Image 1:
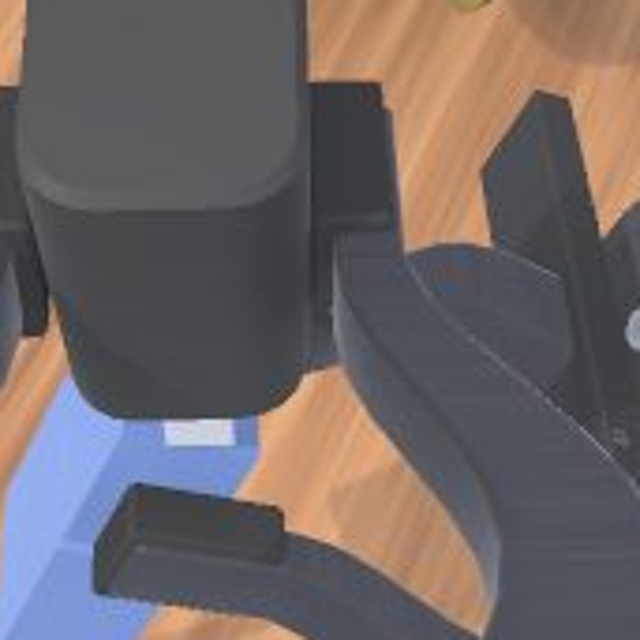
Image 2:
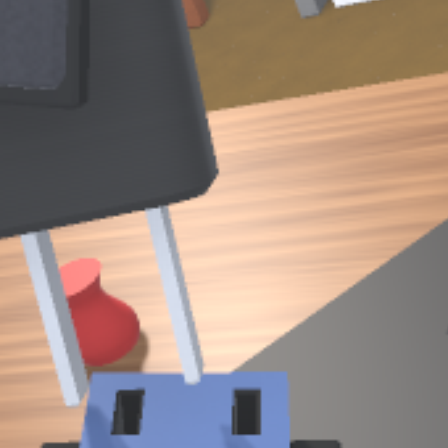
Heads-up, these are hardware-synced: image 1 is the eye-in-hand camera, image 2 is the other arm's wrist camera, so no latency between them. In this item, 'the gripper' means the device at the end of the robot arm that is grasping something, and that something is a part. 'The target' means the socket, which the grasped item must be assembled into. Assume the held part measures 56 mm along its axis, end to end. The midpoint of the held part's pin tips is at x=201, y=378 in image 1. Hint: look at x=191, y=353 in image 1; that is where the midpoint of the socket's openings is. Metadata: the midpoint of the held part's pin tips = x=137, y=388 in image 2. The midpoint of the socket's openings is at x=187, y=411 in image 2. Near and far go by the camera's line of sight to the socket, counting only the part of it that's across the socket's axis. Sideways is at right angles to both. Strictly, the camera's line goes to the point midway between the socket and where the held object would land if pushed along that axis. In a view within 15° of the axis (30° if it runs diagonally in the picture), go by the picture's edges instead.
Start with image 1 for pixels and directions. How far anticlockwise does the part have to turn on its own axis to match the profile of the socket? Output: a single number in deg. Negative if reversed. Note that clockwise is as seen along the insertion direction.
-0.5
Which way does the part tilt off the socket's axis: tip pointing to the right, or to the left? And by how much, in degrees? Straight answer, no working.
15.1° right
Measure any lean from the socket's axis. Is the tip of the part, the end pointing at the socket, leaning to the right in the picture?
Yes
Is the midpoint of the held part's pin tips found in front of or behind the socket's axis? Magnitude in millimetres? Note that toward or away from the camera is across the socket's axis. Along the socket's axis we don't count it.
4.7 mm in front
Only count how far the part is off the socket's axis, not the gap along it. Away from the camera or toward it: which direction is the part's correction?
Away from the camera.
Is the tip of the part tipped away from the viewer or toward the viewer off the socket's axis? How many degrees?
20.4° away
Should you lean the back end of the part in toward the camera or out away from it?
away
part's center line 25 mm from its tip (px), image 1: x=187, y=253
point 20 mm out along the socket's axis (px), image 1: x=264, y=229
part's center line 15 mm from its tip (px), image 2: x=102, y=248
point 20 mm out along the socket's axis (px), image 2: x=177, y=249
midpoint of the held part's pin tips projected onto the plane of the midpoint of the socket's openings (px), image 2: x=139, y=411
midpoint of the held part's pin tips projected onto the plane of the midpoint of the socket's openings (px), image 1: x=190, y=395
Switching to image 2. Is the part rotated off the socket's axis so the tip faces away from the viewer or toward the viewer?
toward
